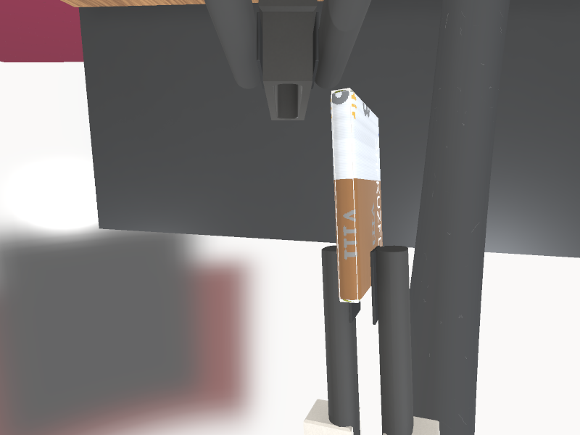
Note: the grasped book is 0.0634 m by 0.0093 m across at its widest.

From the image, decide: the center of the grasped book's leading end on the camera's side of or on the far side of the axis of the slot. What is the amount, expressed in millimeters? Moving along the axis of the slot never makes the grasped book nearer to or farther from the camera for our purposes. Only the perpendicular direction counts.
camera's side, 6 mm
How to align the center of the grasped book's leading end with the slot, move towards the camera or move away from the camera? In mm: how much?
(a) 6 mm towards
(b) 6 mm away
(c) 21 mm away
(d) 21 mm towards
b
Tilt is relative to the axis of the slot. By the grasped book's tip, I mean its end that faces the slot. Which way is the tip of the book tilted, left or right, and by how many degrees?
Left, 3 degrees
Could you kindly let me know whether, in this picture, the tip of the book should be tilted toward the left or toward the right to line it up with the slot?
The tip should be tilted toward the right.
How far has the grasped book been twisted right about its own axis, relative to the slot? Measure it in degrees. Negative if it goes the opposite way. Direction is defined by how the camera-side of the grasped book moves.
-23
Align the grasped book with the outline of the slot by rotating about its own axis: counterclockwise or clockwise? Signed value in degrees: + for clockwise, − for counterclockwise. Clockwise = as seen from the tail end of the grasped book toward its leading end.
+23
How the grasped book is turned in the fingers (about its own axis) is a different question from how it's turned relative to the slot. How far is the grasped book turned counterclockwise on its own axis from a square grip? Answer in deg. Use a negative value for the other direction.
0
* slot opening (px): [287, 104]
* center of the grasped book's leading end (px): [357, 106]
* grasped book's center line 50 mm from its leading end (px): [361, 215]
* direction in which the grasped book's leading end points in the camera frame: [-0.05, -1.00, -0.05]
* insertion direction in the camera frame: [0.00, -1.00, -0.05]
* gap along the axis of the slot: 3 mm
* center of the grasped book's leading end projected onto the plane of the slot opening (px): [357, 99]
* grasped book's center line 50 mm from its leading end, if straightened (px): [356, 215]
